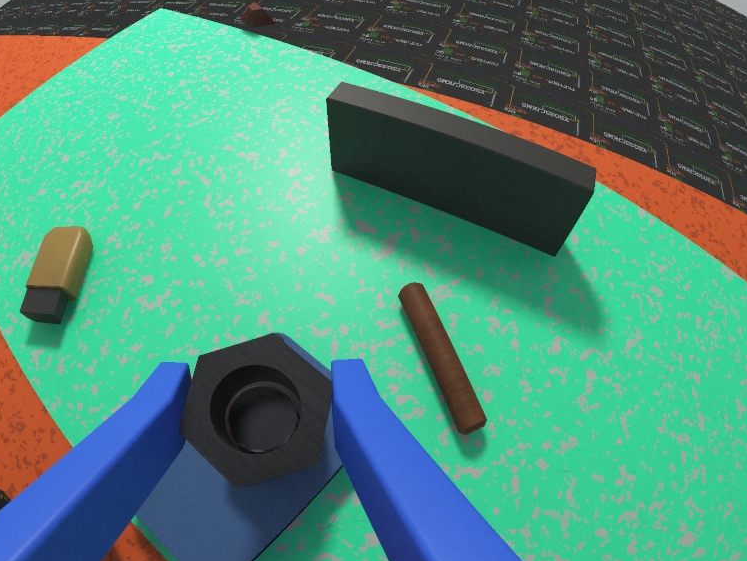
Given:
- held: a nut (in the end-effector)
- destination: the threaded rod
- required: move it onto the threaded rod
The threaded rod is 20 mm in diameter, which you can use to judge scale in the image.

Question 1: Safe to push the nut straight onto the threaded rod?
Not yet. Shift the nut 2 mm to the left and 1 mm toward the top of the picture. Then push it straight on.

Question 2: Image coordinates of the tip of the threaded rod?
[261, 417]

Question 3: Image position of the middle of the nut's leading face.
[264, 419]

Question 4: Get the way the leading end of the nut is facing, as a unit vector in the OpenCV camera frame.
[0.03, 0.51, 0.86]

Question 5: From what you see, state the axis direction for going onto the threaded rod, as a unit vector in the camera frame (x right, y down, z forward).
[0.02, 0.51, 0.86]

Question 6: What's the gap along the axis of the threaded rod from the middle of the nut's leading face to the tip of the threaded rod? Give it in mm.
Hard to tell when looking along the axis: about 0 to 11 mm. A side view would settle it.

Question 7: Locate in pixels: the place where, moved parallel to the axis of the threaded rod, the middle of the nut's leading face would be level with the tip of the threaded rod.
[267, 422]
